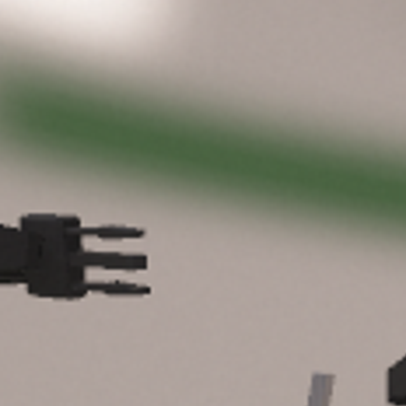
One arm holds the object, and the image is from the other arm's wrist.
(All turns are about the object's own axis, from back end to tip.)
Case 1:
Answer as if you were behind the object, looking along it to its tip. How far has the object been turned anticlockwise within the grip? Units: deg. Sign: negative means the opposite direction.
-16
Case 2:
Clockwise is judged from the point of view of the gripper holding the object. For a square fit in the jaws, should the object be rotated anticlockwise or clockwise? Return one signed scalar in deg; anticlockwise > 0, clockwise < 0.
16
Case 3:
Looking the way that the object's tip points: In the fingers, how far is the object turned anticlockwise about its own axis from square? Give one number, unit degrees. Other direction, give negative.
-16
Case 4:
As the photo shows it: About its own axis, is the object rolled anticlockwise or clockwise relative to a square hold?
Anticlockwise
